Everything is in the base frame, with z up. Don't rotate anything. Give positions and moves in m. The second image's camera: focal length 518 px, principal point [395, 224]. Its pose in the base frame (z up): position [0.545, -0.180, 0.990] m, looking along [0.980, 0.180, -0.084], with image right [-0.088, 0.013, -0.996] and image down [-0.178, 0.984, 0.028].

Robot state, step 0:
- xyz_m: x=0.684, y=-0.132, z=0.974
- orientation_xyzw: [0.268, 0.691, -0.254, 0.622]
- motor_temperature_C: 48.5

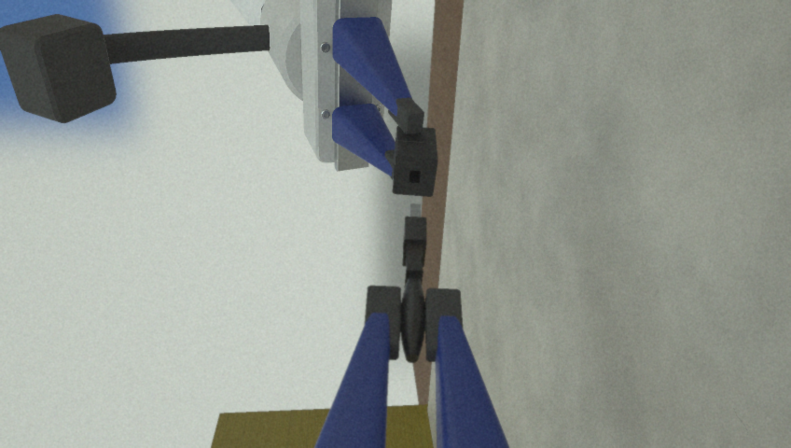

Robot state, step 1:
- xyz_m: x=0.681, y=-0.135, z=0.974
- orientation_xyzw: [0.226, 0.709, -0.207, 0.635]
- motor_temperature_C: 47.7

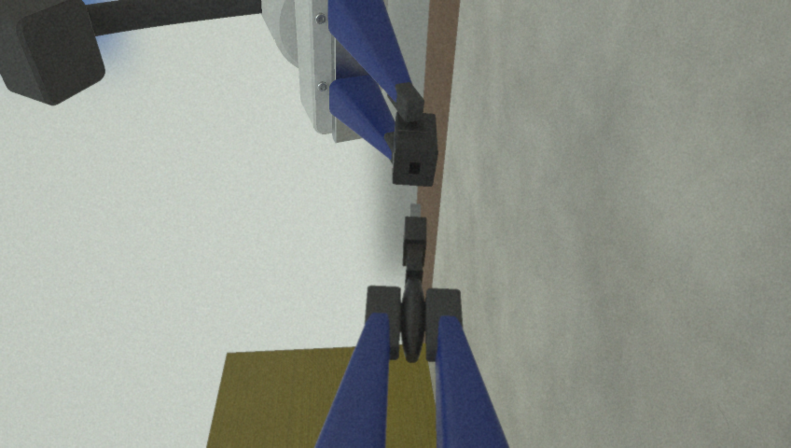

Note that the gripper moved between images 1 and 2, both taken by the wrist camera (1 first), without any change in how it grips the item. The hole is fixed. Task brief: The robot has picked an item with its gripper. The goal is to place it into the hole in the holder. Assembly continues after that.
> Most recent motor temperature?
47.7 C
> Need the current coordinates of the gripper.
x=0.681, y=-0.135, z=0.974
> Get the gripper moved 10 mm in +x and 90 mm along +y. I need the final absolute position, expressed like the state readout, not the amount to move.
x=0.691, y=-0.045, z=0.974
